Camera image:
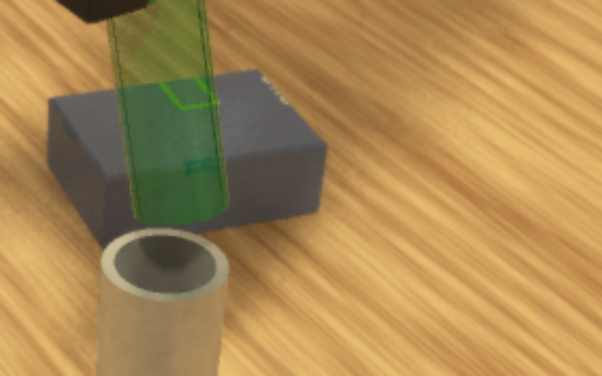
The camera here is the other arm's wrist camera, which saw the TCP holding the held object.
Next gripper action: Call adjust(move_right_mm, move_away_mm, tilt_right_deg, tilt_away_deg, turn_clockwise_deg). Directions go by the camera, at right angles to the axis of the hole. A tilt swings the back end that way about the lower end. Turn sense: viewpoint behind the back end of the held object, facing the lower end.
adjust(-1.3, -4.1, 12, -14, 0)
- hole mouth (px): (165, 263)
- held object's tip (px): (181, 208)
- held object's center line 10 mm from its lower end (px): (169, 118)
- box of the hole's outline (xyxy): [114, 235, 216, 293]
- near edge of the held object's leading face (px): (178, 225)
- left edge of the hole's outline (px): (114, 259)
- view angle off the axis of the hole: 55°
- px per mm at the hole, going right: 9.4
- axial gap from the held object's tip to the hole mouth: 0.4 cm
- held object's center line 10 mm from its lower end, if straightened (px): (188, 127)
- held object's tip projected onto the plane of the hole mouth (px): (178, 243)
